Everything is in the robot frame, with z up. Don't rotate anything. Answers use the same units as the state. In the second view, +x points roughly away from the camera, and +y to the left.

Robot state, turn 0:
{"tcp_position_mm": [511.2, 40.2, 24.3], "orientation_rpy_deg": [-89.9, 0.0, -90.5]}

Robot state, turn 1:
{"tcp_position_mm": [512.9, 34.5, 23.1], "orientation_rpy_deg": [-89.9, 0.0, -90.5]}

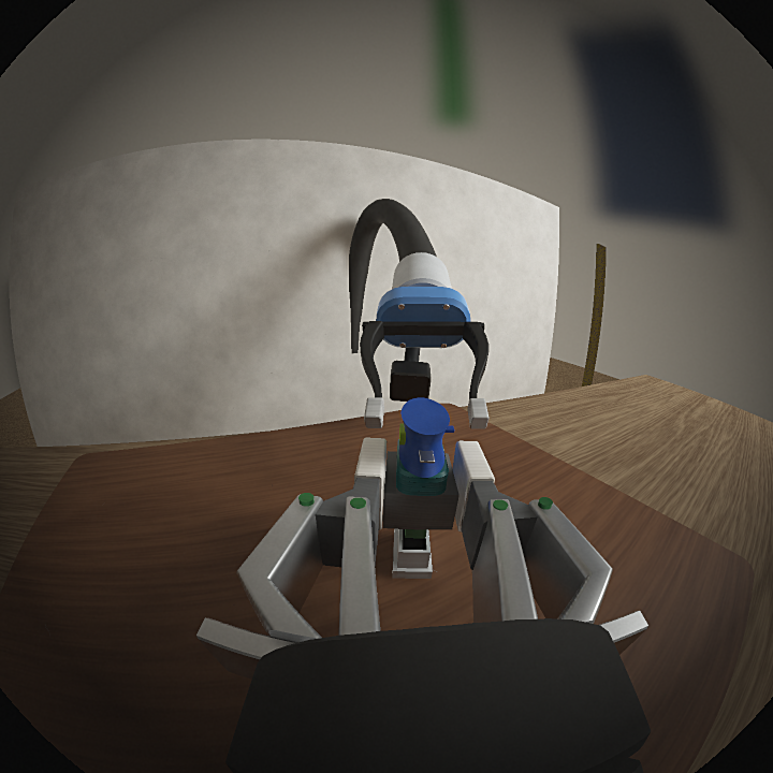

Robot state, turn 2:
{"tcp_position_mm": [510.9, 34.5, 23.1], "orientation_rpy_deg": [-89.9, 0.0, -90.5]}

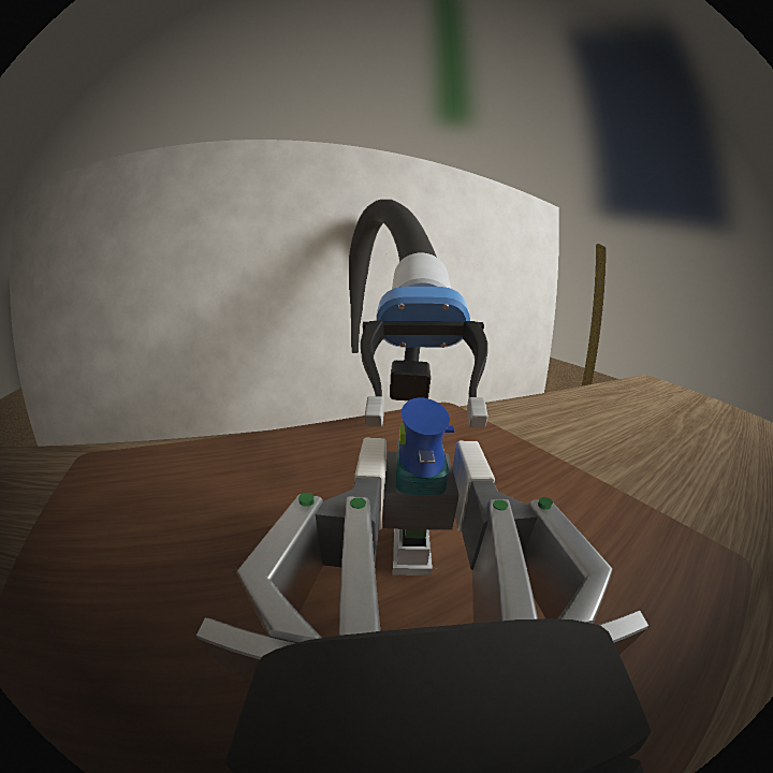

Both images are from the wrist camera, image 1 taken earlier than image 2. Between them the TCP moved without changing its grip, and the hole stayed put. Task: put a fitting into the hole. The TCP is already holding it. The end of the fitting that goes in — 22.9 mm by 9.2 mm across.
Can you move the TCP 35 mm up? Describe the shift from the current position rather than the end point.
[0.0, 0.0, 35.0]

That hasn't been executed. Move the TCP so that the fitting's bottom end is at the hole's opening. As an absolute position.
[510.8, 34.5, 19.0]

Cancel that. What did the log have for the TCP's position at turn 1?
[512.9, 34.5, 23.1]

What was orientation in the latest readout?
[-89.9, 0.0, -90.5]

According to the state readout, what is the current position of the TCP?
[510.9, 34.5, 23.1]
